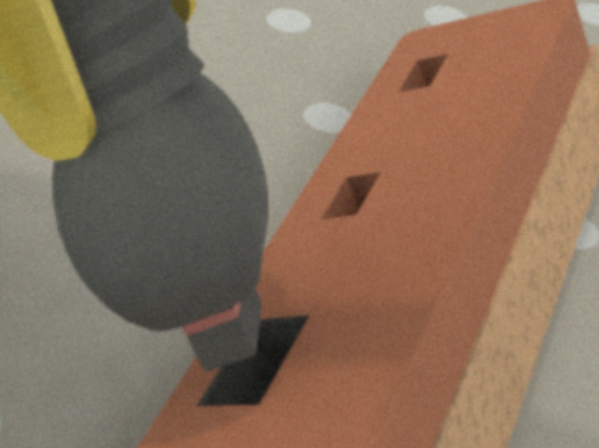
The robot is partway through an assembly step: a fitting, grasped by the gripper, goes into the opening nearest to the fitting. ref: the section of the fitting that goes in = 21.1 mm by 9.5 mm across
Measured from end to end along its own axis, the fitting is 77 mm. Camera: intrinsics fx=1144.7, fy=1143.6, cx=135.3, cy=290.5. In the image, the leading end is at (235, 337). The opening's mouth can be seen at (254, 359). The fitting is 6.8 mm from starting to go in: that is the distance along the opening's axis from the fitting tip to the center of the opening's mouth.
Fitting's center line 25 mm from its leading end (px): (176, 215)
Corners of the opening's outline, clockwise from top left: (251, 321), (306, 317), (257, 402), (200, 404)
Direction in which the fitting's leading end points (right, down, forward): [0.43, 0.85, 0.30]
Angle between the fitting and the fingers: 12°
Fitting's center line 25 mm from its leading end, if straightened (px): (177, 223)
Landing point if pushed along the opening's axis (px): (250, 366)
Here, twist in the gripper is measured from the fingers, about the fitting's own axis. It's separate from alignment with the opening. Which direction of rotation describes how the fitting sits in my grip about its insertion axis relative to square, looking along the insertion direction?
Counterclockwise
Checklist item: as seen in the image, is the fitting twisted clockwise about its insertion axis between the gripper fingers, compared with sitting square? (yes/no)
No
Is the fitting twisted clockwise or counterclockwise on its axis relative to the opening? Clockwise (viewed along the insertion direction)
Counterclockwise
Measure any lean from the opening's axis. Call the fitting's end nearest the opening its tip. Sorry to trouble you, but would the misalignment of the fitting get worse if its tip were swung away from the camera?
No
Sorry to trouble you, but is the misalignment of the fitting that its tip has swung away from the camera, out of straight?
No
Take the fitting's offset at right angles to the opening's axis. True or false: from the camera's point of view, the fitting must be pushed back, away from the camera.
True
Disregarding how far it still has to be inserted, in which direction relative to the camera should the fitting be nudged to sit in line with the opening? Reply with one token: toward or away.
away
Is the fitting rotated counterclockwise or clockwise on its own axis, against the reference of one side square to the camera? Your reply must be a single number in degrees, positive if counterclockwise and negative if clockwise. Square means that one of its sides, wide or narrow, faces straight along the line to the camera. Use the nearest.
-15
